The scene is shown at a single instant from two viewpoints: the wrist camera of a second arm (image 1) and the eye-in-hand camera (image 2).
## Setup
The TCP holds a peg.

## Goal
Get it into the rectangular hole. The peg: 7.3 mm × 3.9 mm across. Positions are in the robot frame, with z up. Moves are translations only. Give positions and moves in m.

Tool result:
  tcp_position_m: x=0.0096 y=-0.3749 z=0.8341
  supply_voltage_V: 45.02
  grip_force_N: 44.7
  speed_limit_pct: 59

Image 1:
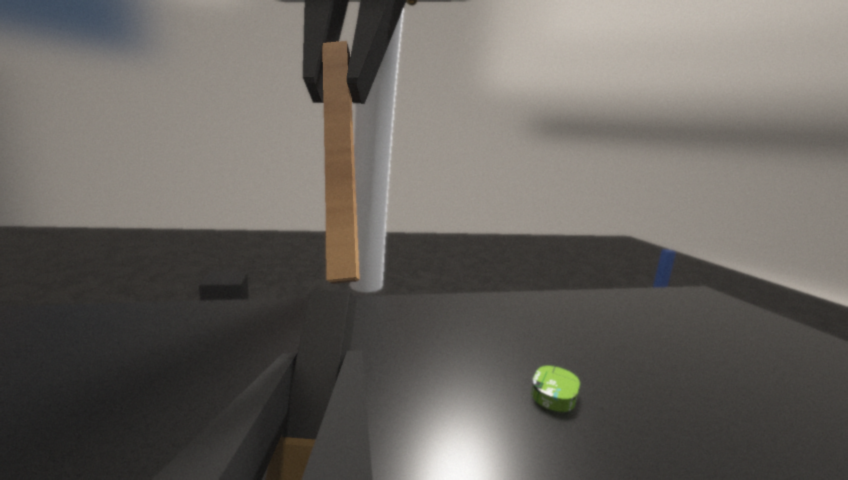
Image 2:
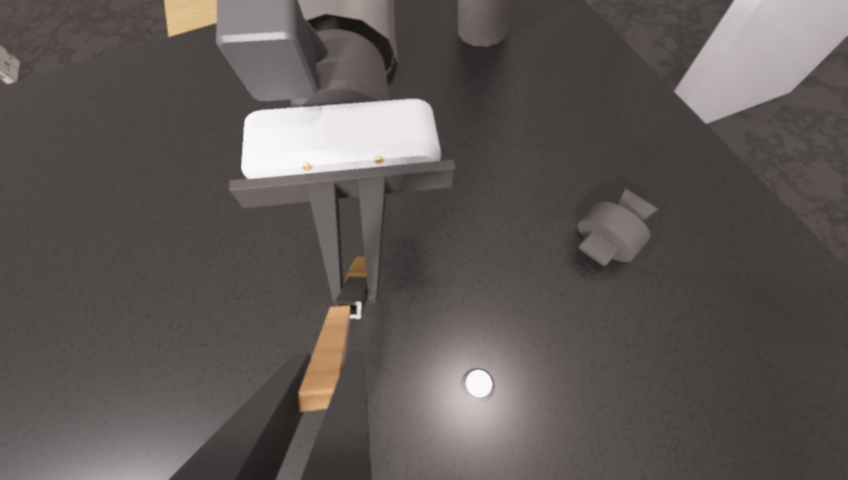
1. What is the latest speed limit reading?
59%
